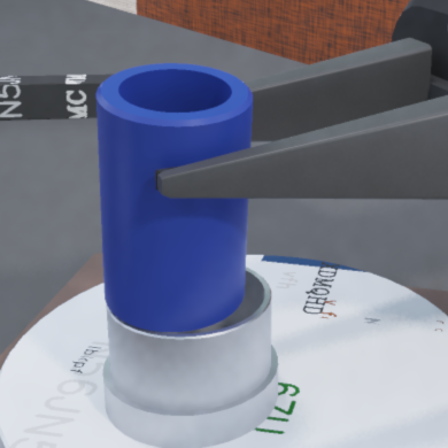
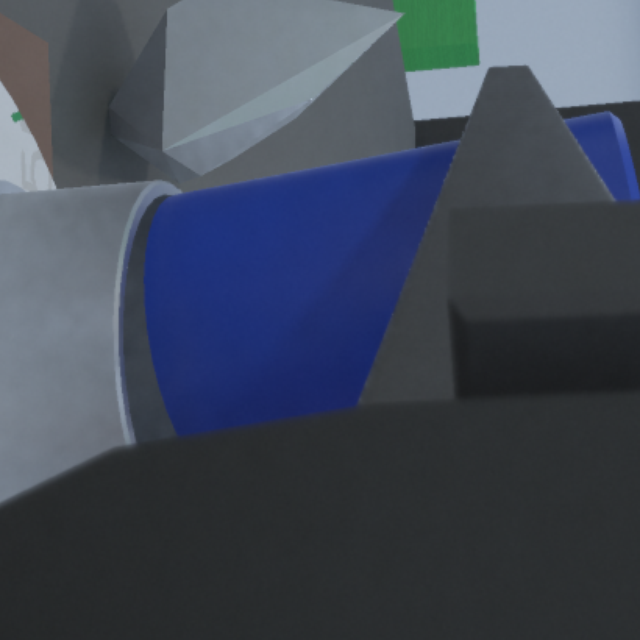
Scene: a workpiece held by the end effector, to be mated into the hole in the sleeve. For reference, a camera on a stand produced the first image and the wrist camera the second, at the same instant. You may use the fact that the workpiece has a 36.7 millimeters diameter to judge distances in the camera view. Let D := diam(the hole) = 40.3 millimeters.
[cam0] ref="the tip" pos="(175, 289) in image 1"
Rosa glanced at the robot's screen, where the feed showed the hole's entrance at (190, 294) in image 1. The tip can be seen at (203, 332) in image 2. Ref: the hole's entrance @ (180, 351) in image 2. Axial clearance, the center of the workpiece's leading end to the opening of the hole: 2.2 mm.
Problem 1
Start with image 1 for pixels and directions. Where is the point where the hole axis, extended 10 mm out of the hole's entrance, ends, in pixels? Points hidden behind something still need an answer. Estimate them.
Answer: (189, 261)

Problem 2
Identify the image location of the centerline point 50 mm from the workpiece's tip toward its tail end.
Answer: (175, 119)

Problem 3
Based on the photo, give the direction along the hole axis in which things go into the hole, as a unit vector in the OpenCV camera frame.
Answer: [-0.05, 0.93, 0.37]

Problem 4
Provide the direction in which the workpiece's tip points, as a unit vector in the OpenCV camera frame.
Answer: [-0.10, 0.88, 0.46]

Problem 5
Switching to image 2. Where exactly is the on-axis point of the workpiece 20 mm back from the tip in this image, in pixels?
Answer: (351, 305)

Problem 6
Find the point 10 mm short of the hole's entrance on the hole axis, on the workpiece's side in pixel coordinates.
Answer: (257, 344)

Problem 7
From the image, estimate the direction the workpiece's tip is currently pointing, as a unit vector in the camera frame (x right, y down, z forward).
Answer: [-0.98, 0.18, 0.09]

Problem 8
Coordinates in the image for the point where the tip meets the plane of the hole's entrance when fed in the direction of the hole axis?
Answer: (187, 333)

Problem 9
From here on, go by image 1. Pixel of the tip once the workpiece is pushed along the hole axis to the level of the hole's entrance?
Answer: (175, 297)

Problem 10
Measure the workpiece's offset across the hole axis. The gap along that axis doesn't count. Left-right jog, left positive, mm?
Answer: -3.8 mm

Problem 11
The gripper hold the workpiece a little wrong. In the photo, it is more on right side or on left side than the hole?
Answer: Left side

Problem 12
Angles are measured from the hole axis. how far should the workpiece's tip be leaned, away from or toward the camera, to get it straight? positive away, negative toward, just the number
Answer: -6°

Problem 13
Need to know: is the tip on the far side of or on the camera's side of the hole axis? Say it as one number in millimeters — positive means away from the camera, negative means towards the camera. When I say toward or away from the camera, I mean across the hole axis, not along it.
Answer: -1.1

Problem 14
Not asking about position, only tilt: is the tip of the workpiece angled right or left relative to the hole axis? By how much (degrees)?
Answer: Left, 2°

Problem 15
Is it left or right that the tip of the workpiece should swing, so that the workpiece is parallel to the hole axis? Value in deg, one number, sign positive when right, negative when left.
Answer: +2
